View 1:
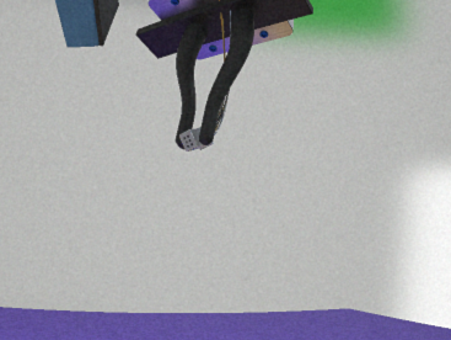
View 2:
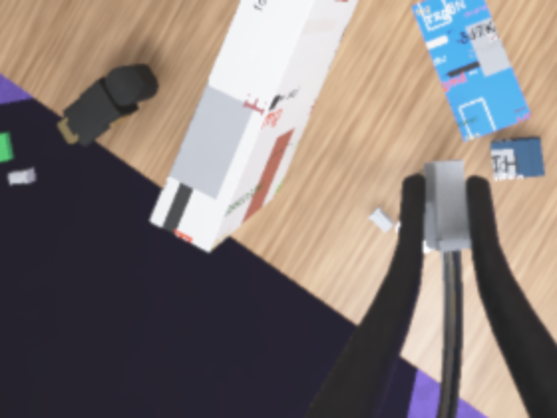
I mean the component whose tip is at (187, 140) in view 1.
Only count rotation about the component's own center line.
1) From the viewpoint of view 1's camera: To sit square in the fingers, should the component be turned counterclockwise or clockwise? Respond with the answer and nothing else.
Clockwise
